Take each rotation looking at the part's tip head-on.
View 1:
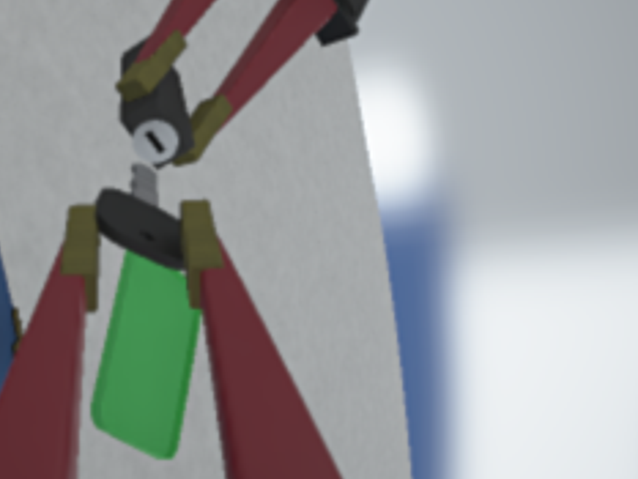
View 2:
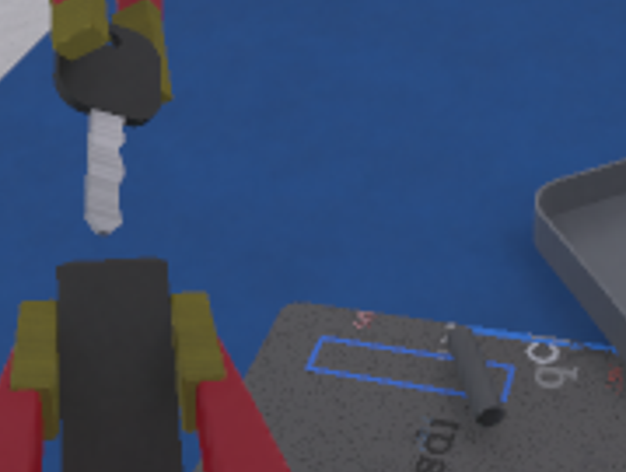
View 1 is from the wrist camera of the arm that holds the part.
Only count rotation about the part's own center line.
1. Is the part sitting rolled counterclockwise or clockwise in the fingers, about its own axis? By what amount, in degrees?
Counterclockwise, 30°
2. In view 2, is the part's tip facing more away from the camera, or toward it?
Toward
